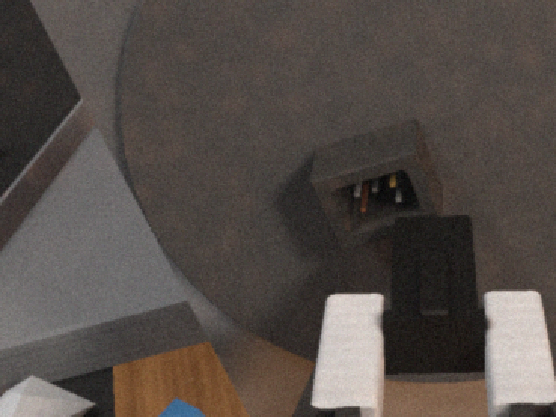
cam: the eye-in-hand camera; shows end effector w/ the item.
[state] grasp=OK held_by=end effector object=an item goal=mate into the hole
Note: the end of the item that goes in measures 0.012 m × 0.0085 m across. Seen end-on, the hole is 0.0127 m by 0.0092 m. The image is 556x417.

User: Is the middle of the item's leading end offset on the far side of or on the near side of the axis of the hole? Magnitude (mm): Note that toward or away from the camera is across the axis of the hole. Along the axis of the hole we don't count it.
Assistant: far side, 4.3 mm

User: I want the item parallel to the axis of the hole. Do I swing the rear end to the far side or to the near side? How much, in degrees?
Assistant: 0°

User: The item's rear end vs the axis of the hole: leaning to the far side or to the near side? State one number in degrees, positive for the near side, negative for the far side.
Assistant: 0

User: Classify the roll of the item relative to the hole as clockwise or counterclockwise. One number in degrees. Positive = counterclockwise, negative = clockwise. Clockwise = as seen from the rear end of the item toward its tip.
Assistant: -17

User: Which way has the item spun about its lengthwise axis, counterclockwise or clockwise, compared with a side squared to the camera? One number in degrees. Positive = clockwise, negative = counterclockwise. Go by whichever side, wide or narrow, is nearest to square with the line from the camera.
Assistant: 0
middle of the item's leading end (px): (433, 237)
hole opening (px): (377, 203)
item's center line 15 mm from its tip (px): (434, 306)
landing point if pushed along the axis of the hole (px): (433, 227)
